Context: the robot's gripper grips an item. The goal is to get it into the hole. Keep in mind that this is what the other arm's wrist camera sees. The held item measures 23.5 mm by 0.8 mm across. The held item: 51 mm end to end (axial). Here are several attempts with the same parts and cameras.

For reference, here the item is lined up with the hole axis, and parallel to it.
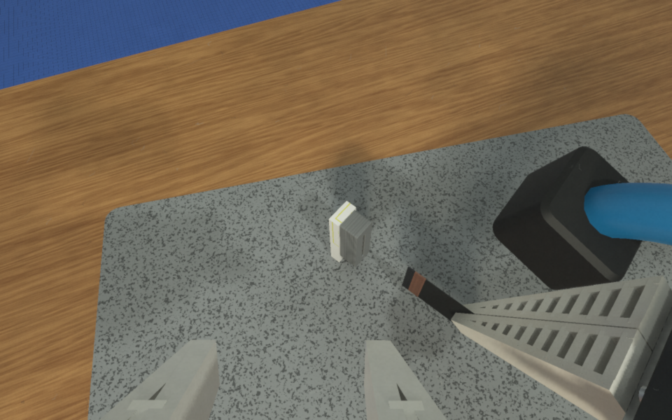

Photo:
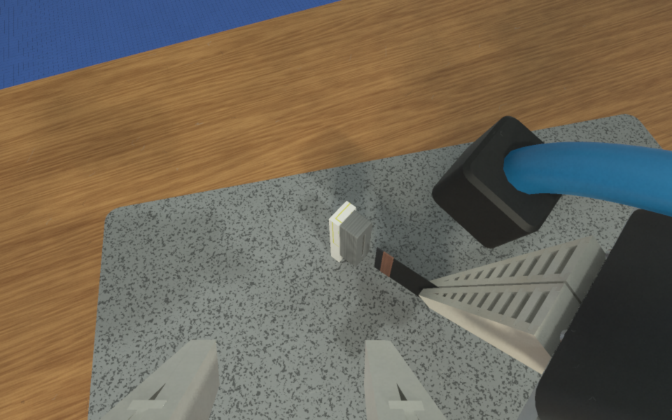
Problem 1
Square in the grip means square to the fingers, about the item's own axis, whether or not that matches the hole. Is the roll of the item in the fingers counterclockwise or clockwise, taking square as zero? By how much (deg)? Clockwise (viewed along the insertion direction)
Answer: 0 deg

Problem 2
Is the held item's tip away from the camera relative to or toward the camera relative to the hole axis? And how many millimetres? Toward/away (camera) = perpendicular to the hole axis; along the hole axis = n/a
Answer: 5.2 mm away

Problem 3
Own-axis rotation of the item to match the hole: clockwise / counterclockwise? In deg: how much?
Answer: 0 deg

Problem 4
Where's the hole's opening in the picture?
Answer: (363, 245)

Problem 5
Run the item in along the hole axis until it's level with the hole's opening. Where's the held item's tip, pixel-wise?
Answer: (364, 249)

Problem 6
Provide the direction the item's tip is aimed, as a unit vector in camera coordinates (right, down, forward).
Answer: [-0.79, -0.51, 0.33]

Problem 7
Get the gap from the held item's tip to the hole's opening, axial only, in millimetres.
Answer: 7.7

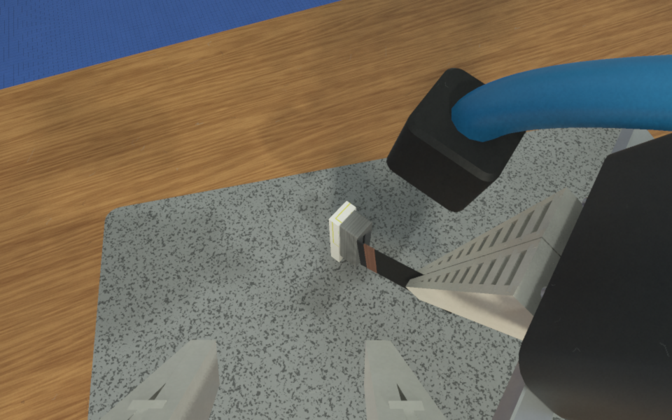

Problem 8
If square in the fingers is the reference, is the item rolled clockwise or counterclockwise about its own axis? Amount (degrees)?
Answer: 0 deg

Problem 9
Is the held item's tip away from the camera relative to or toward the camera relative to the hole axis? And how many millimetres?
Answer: 6.7 mm toward

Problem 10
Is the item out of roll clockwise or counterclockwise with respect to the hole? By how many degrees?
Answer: 0 deg

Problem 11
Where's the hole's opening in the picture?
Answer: (363, 245)

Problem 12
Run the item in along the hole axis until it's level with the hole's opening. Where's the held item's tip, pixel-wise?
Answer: (356, 250)

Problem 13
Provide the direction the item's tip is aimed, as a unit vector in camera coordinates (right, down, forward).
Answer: [-0.81, -0.40, 0.43]

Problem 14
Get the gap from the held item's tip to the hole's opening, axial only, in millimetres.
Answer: 1.9
